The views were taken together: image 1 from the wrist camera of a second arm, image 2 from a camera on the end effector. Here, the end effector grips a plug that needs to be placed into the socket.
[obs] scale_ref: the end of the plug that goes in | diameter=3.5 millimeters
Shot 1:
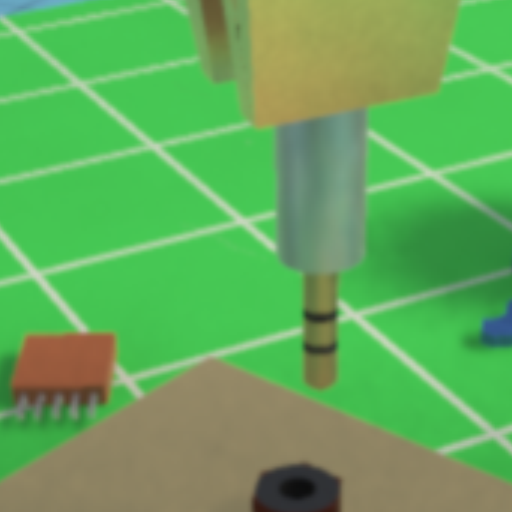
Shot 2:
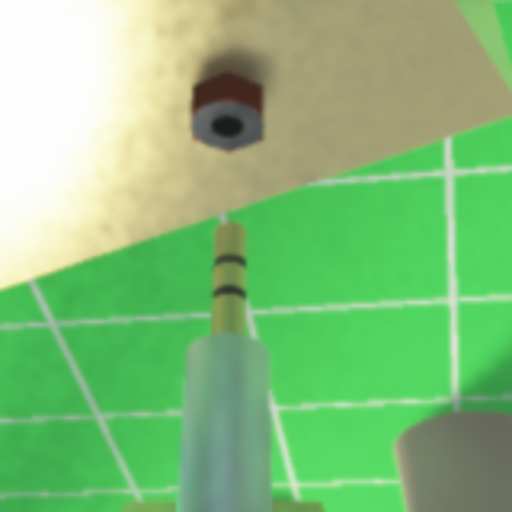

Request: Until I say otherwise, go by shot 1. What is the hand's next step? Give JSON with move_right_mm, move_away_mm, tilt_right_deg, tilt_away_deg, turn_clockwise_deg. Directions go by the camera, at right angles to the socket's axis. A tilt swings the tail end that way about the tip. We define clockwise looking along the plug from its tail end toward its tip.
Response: {"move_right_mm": -2.3, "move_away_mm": -1.5, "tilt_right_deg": 0, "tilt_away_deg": 0, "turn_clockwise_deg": 0}
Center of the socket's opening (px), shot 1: (297,488)
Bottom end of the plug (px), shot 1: (320,383)
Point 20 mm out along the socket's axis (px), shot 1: (295,315)
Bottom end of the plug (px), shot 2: (231,227)
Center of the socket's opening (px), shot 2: (227,126)
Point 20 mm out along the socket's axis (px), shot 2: (223,285)
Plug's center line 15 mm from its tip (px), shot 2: (228,365)
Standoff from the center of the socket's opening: 12 mm
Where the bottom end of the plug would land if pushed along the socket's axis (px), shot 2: (233,141)
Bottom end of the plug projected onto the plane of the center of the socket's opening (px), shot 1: (319,480)
